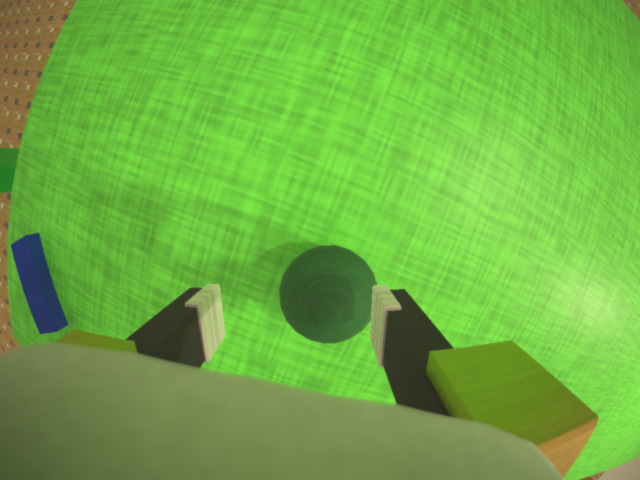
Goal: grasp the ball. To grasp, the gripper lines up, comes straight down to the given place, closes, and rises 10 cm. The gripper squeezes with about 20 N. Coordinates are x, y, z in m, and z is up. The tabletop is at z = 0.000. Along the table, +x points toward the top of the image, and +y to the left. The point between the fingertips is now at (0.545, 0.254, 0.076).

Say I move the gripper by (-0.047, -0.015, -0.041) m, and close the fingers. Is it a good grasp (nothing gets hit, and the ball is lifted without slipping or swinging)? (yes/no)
no

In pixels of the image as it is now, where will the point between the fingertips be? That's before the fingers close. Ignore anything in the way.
(328, 356)

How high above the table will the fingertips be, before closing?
0.035 m
